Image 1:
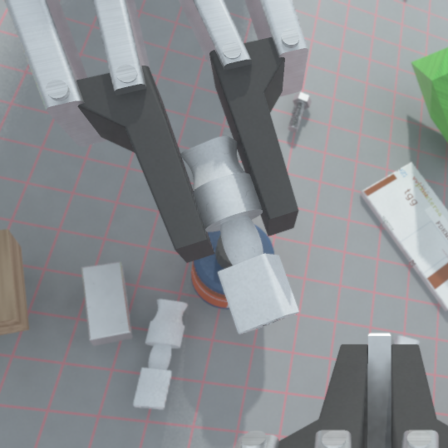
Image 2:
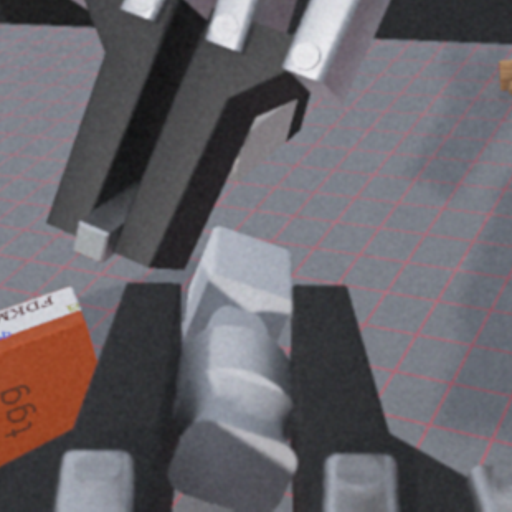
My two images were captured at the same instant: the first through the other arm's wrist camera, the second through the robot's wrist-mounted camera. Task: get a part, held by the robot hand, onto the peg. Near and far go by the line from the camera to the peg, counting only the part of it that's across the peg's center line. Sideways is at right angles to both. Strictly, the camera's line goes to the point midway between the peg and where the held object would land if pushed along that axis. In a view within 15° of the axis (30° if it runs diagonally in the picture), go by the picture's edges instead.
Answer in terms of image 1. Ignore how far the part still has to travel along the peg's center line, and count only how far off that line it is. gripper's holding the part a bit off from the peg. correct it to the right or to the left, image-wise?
to the right
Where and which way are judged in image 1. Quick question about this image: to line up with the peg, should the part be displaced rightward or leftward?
It should be displaced rightward.
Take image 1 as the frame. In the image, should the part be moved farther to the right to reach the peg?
Yes
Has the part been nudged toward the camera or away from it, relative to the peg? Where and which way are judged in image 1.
Toward it
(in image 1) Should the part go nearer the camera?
No
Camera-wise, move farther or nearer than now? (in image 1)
Farther
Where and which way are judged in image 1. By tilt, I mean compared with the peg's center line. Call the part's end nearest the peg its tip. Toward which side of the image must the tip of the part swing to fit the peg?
Left
